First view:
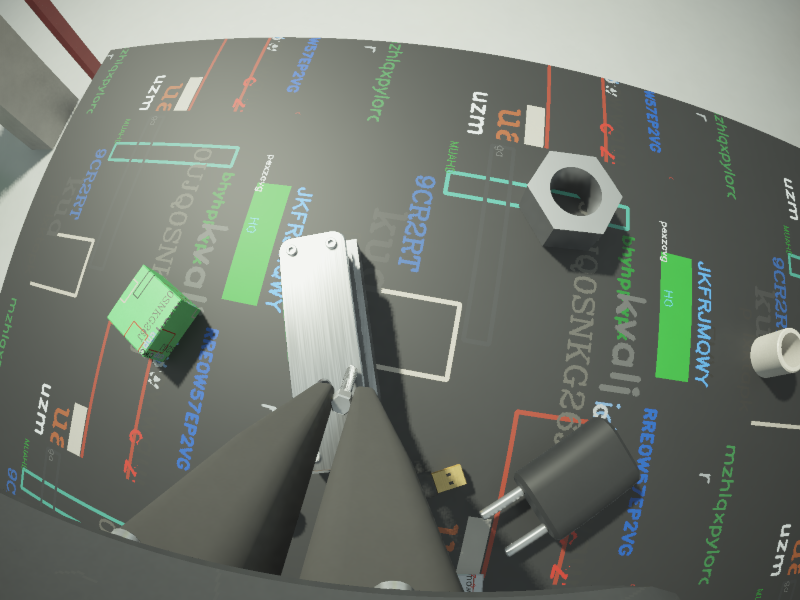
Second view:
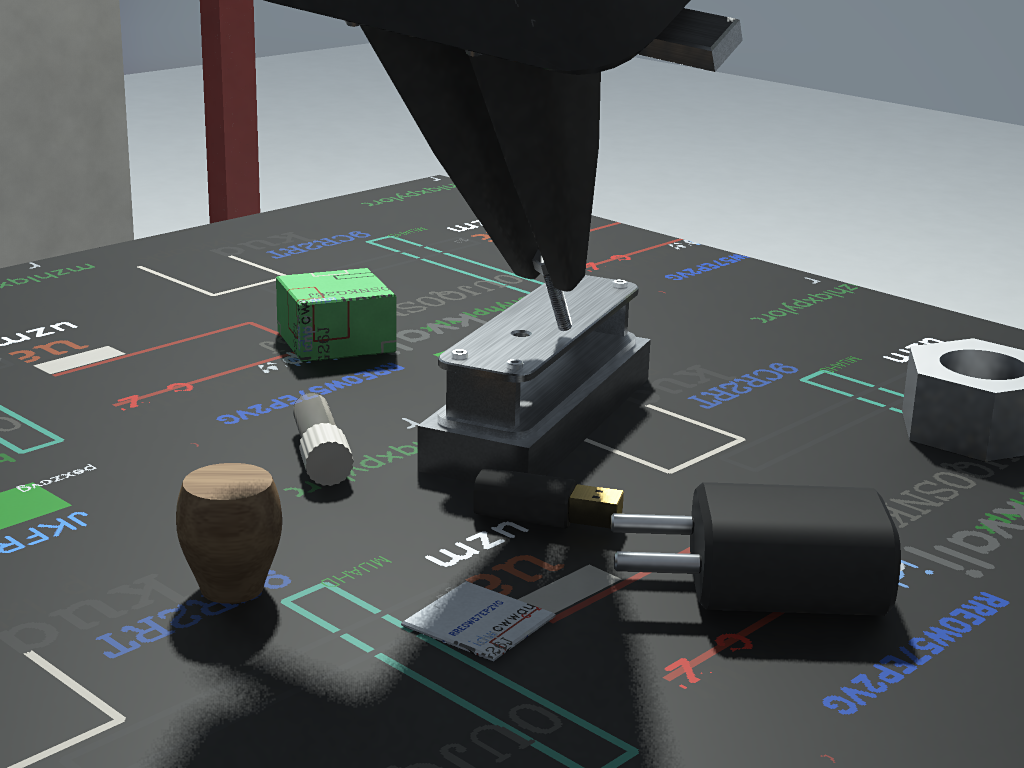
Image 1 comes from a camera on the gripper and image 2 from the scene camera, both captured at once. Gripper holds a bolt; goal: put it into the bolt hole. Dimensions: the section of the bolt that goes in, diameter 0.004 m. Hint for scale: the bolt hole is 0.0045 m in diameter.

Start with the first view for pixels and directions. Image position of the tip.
[352, 370]

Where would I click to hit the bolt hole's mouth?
[324, 386]

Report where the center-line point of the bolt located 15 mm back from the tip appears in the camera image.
[346, 388]

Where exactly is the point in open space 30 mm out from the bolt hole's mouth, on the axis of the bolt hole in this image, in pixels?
[301, 379]

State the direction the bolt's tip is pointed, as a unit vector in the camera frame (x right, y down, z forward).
[0.02, -0.24, 0.97]

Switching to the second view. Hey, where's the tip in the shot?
[565, 326]

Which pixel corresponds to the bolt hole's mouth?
[521, 333]

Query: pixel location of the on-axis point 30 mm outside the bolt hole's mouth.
[524, 225]

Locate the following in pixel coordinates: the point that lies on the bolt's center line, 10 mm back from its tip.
[557, 300]

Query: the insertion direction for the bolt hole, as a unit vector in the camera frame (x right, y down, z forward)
[-0.03, 0.93, 0.36]

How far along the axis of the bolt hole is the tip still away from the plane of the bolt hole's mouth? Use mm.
2.6 mm

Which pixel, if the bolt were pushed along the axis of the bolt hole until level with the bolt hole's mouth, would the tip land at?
[564, 335]

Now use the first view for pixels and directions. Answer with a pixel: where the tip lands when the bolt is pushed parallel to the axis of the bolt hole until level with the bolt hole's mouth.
[353, 371]

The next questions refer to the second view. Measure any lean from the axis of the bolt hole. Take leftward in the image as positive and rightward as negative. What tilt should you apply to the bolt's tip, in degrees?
13.2°

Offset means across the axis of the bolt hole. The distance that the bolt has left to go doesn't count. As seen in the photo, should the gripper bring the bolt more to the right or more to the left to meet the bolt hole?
It should bring it more to the left.

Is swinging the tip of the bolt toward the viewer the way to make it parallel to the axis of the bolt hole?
yes

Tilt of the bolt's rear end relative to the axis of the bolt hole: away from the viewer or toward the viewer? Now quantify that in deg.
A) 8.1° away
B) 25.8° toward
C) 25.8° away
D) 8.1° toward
B

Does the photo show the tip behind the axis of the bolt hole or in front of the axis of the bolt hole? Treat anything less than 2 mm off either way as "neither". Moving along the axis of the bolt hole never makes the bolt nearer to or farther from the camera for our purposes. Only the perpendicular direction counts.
neither
